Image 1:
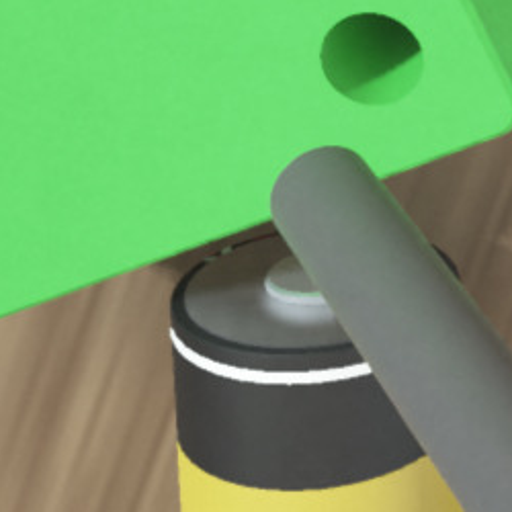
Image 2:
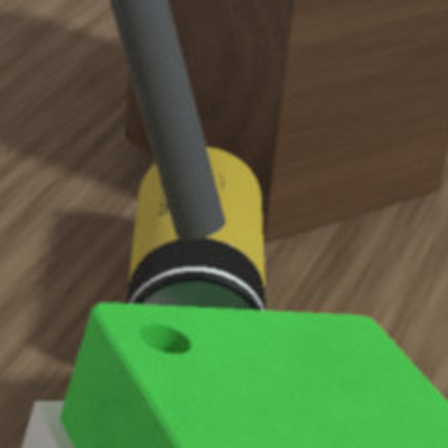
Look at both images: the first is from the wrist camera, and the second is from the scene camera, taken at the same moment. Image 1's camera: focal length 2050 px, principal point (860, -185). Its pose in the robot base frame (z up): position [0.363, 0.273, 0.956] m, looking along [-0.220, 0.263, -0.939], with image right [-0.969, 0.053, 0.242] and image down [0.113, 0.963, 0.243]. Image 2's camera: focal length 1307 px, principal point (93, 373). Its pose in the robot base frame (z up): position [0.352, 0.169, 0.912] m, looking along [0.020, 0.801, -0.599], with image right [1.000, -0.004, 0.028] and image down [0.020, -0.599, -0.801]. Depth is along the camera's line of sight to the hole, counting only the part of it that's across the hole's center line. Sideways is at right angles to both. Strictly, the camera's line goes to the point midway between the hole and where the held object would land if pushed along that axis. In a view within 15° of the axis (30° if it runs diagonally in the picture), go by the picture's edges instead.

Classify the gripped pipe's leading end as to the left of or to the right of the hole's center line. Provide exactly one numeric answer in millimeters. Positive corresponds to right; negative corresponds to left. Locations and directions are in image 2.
-0.4

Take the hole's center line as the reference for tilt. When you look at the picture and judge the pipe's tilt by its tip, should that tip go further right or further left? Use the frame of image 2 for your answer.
The tip should go further left.

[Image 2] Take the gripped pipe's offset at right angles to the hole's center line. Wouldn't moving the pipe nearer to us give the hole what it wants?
Yes

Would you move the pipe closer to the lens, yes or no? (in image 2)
Yes
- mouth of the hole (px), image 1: (372, 59)
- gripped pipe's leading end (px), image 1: (321, 193)
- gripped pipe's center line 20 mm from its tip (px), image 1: (421, 333)
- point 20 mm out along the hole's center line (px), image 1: (314, 184)
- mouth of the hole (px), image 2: (165, 338)
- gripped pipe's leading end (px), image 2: (200, 227)
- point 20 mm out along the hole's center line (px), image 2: (203, 225)
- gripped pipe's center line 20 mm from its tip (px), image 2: (166, 101)
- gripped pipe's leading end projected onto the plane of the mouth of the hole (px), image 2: (164, 334)
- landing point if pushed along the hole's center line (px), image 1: (374, 74)
